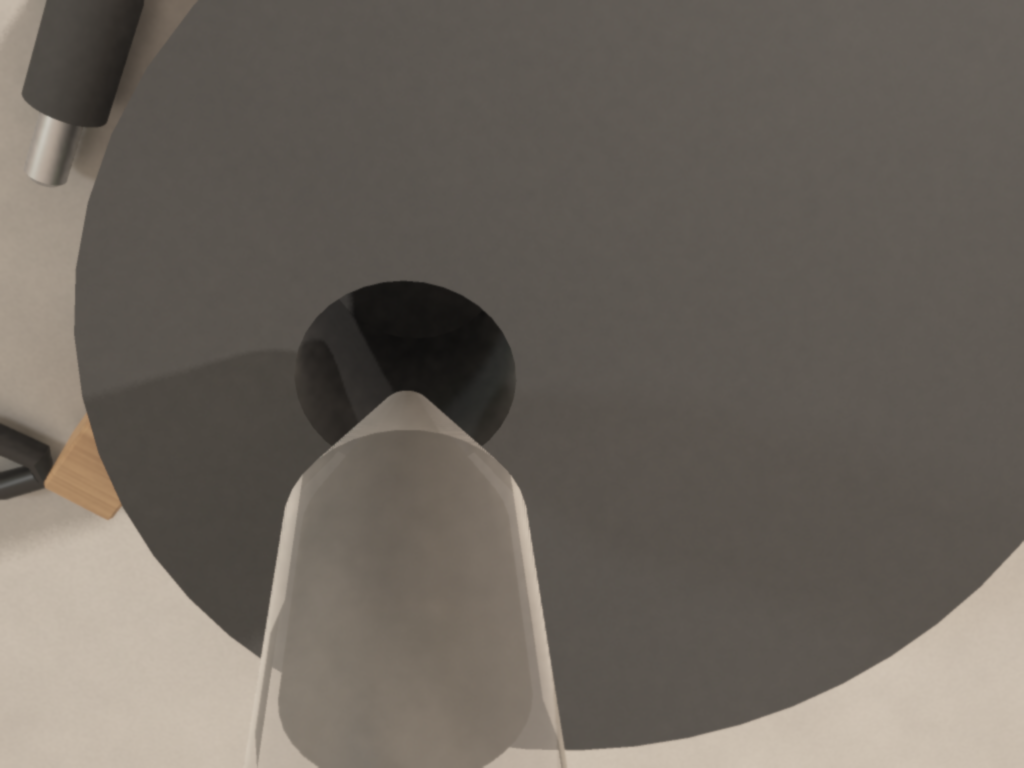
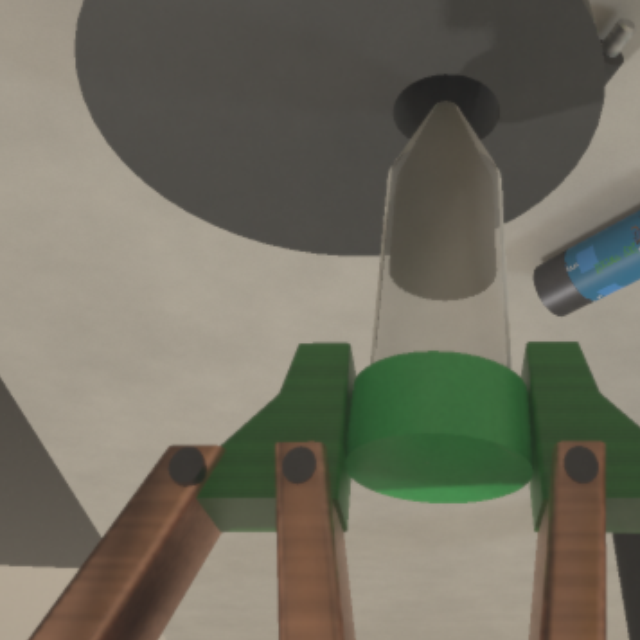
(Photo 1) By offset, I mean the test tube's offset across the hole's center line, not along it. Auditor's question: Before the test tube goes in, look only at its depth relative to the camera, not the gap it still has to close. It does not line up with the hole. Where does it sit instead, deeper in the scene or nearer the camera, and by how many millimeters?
Deeper in the scene, 2.9 mm

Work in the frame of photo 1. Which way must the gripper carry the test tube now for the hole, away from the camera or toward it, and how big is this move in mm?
Toward the camera, 2.9 mm.

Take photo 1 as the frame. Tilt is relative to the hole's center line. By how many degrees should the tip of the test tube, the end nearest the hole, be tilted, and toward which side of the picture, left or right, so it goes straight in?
2° to the right
